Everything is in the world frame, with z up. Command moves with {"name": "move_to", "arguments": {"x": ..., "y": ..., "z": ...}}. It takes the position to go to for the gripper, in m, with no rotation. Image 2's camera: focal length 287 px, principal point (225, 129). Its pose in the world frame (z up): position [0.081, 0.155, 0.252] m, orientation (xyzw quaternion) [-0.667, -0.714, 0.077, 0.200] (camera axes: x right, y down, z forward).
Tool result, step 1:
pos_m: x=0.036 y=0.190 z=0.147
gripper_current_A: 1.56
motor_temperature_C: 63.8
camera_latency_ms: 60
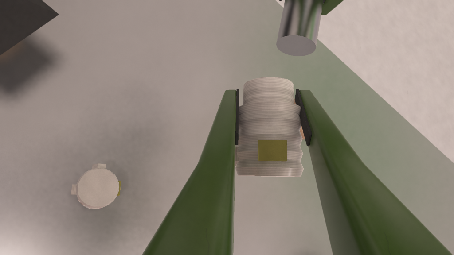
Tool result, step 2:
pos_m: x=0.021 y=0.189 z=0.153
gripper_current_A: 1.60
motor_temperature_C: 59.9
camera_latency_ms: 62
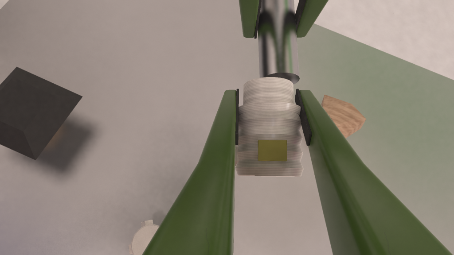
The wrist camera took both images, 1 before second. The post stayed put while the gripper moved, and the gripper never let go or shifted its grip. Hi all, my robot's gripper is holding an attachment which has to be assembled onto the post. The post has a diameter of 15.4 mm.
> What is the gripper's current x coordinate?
0.021 m
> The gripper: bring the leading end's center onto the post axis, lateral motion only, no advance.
{"name": "move_to", "arguments": {"x": 0.021, "y": 0.193, "z": 0.156}}
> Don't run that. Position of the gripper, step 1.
x=0.036 y=0.190 z=0.147
